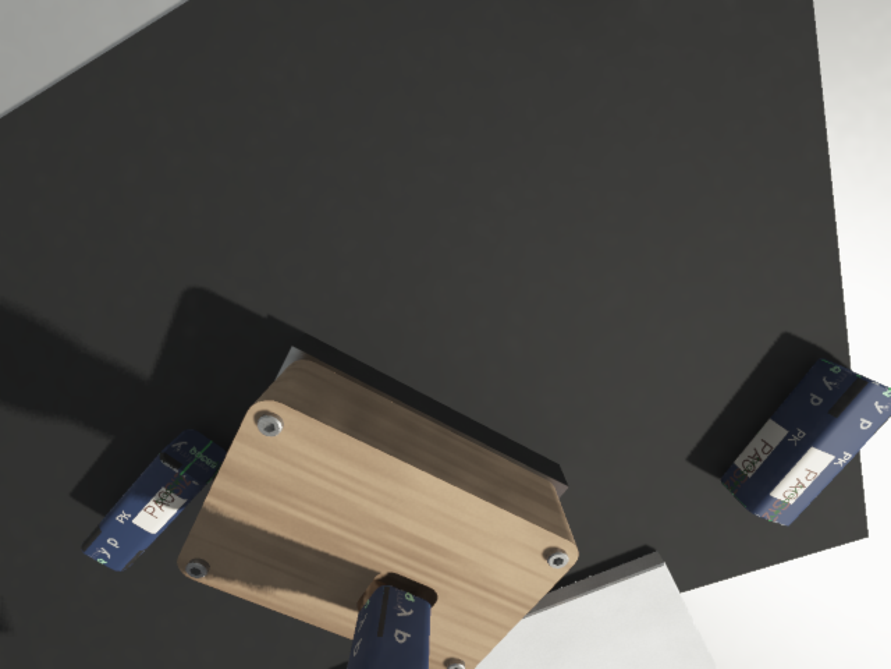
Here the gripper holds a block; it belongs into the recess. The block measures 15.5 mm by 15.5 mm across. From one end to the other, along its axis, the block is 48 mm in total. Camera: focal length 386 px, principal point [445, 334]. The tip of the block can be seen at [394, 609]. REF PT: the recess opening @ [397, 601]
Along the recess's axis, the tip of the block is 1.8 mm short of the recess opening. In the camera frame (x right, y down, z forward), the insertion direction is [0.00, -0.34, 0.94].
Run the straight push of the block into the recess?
Yes. It's lined up and straight, so push it straight in.
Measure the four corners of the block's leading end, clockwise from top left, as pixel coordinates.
[382, 582], [431, 602], [405, 634], [358, 615]
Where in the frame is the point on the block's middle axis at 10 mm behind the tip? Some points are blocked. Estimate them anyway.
[389, 652]
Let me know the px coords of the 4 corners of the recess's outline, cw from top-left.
[382, 567], [444, 593], [410, 633], [351, 610]
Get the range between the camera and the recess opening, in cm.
12.4 cm
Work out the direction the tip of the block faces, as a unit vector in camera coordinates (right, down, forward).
[0.00, -0.34, 0.94]
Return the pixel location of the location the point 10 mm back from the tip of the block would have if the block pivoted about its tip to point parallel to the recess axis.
[389, 652]
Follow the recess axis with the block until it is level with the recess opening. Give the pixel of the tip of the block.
[395, 602]
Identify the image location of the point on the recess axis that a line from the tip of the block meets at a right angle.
[396, 608]
